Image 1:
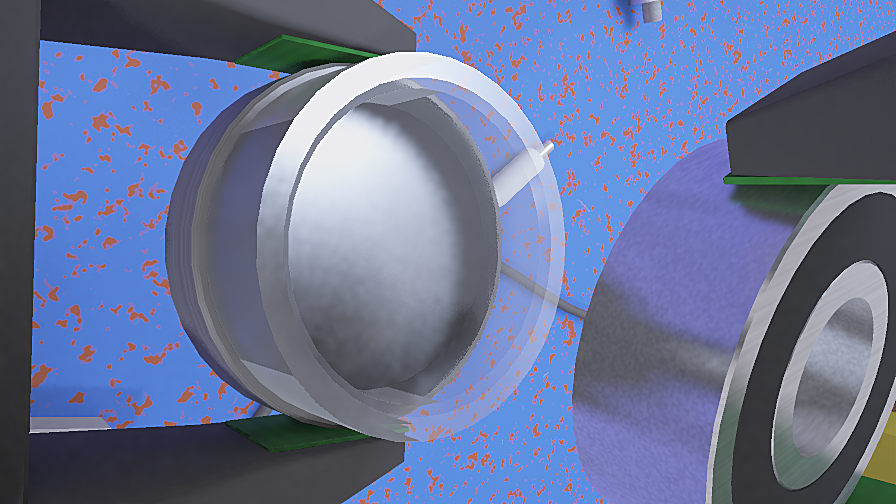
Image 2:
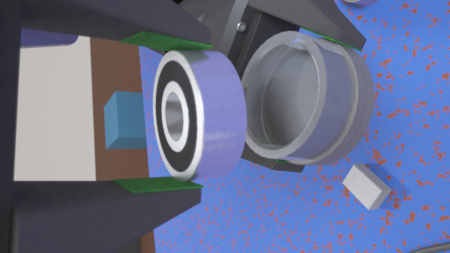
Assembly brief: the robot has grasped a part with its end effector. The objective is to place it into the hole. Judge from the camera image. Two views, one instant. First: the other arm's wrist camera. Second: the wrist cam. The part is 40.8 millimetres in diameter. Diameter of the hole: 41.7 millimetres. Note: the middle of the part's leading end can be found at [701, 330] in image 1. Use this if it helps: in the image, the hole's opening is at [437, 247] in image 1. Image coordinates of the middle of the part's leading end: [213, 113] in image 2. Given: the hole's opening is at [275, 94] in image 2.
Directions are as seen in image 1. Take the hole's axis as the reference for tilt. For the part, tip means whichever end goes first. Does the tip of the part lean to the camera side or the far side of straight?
It leans to the camera side, by 2°.
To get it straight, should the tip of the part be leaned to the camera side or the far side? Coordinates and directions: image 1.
Lean it 2° to the far side.
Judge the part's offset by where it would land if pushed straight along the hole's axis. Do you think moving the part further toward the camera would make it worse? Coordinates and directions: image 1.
No
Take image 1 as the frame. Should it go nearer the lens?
Yes
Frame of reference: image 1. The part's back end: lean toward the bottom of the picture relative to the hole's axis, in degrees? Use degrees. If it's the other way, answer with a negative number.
13
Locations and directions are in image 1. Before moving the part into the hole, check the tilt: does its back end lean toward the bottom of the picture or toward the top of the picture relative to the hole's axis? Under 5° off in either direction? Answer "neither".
down
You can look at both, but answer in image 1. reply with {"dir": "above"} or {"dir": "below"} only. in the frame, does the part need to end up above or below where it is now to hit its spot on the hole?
{"dir": "above"}
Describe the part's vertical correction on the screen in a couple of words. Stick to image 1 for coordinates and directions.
Move it up
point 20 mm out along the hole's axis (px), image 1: [552, 249]
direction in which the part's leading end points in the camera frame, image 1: [-0.63, -0.24, 0.74]
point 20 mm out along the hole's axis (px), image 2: [234, 85]
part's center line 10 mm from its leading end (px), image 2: [185, 115]
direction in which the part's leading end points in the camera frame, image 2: [0.87, -0.09, 0.49]
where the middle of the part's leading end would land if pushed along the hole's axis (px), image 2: [283, 125]
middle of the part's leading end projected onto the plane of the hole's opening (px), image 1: [495, 307]
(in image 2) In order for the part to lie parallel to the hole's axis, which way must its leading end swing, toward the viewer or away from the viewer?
away
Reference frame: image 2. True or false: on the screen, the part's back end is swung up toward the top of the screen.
False
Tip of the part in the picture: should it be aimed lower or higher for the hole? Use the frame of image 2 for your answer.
lower
